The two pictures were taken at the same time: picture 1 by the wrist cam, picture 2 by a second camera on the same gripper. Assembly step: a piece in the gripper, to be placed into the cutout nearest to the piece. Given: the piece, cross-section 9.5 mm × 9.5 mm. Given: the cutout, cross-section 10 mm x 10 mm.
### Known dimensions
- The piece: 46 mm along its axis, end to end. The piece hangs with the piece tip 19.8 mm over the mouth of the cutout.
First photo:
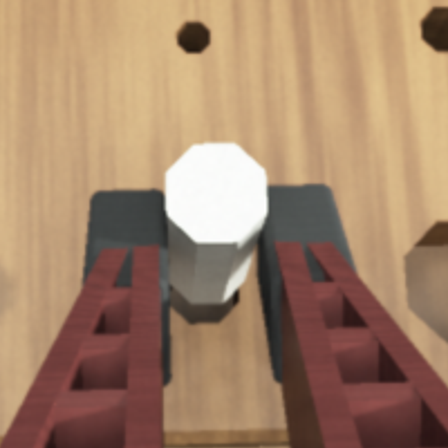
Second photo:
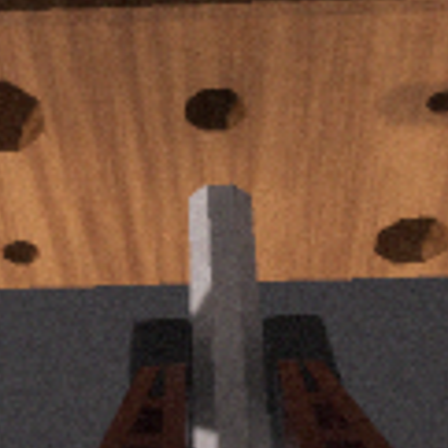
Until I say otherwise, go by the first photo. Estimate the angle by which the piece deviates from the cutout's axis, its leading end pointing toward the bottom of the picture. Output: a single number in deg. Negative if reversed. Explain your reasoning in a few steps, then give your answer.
Leading end at [205, 265]
30 mm back along its center line: [211, 223]
If it were straight, that would be at [211, 223]
The difference has a component of 0.0 px toward the top of the picture
At about 9.29 px/mm, that's 0.0 / 9.29 = 0.0 mm
Its rear end leans asin(0.0 / 30) = 0° that way
Final answer: 0
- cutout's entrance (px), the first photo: [203, 287]
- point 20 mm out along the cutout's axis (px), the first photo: [205, 266]
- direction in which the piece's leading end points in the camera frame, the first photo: [0.04, 0.28, 0.96]
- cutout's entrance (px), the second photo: [215, 110]
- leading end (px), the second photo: [220, 204]
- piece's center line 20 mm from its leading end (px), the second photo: [225, 314]
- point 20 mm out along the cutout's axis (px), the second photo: [220, 205]
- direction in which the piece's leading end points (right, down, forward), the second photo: [0.00, -0.78, 0.63]
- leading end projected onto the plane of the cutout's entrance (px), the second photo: [215, 110]
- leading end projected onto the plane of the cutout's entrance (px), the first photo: [203, 287]
